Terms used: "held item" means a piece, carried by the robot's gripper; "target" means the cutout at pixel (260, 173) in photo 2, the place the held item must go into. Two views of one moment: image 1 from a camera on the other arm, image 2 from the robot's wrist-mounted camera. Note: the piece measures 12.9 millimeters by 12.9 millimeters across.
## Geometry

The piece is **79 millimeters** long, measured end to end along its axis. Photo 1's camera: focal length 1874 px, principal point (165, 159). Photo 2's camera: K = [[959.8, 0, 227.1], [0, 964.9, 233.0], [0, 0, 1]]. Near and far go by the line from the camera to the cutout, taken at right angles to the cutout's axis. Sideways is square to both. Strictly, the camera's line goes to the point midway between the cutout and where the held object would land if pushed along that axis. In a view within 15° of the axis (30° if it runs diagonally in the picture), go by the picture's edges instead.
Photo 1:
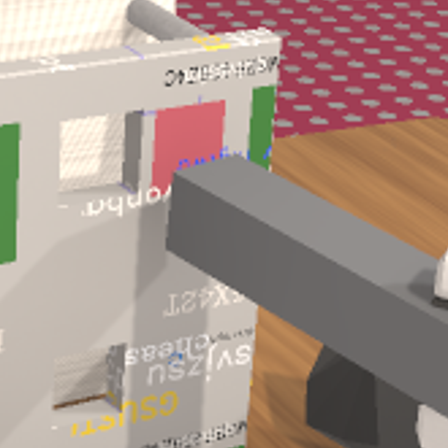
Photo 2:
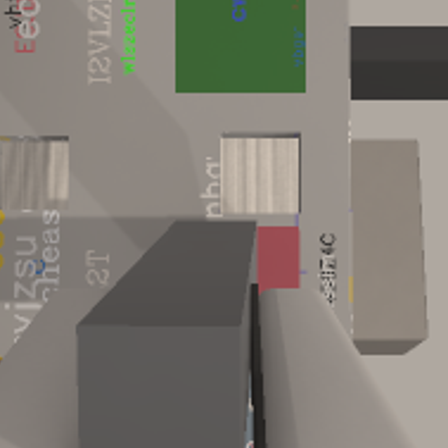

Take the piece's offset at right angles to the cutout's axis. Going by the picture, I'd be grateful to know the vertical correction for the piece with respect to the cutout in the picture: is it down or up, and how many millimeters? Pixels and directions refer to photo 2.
Up, 15 mm
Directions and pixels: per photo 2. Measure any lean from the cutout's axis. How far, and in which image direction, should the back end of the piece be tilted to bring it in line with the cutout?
3° to the right
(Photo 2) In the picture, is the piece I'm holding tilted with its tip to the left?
No
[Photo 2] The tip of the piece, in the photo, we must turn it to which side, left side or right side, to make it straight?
left
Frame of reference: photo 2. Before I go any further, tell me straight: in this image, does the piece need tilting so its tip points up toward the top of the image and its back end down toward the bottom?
No
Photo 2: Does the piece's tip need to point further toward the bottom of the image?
Yes
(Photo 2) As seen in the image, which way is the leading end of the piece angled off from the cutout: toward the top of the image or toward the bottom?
top
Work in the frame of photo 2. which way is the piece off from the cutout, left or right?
left
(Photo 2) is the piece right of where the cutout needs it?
no
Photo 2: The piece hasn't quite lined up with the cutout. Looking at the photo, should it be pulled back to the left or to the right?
It should be pulled back to the right.
